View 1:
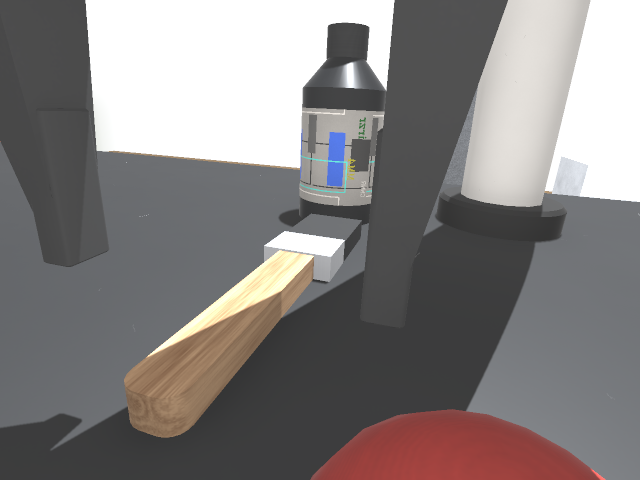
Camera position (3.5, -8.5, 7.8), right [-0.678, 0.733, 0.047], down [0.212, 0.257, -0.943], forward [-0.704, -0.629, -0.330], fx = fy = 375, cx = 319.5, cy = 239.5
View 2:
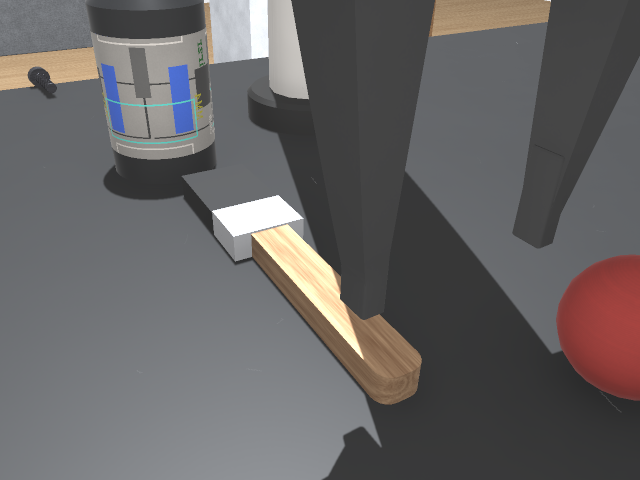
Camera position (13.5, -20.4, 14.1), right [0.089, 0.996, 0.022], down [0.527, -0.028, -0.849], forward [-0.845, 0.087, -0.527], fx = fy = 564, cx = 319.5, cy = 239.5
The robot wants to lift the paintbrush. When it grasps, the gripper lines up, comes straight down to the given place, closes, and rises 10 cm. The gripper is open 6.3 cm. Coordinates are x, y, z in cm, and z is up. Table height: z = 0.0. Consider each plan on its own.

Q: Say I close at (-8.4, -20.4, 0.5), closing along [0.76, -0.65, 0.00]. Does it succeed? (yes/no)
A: yes

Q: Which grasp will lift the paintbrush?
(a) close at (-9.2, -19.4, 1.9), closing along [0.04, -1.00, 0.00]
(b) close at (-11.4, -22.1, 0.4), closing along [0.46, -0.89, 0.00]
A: (b)
